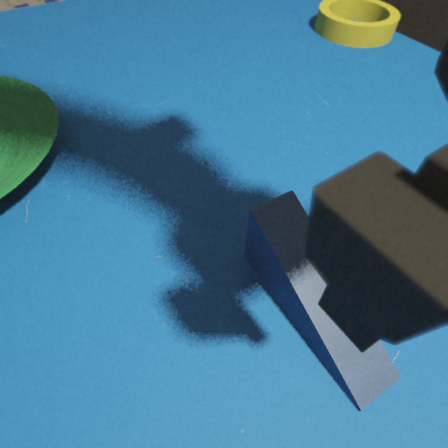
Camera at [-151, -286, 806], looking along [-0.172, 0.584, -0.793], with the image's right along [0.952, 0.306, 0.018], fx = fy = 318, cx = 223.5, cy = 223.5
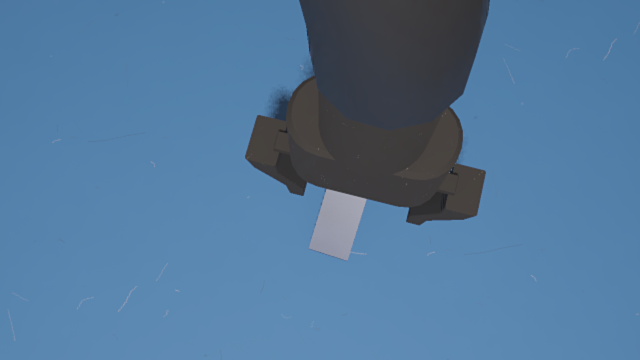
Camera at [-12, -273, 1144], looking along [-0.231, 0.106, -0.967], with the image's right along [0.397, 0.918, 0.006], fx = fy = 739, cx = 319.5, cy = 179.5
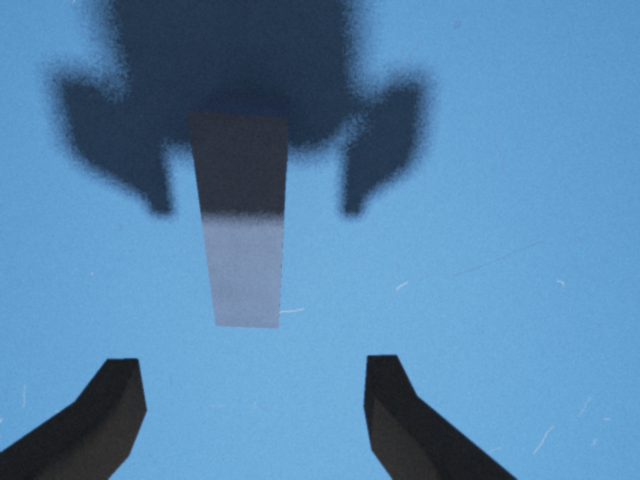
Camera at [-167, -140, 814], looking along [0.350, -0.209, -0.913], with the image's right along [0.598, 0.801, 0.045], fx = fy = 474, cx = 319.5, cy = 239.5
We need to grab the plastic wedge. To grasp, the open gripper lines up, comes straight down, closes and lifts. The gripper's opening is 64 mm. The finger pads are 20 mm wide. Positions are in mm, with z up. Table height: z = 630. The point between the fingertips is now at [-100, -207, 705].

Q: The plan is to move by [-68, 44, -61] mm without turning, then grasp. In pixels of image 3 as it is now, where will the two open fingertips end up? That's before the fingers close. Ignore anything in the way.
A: [143, 69] and [334, 72]

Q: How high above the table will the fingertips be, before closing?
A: 14 mm

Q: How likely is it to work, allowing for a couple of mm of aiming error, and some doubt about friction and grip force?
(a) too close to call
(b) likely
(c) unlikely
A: a
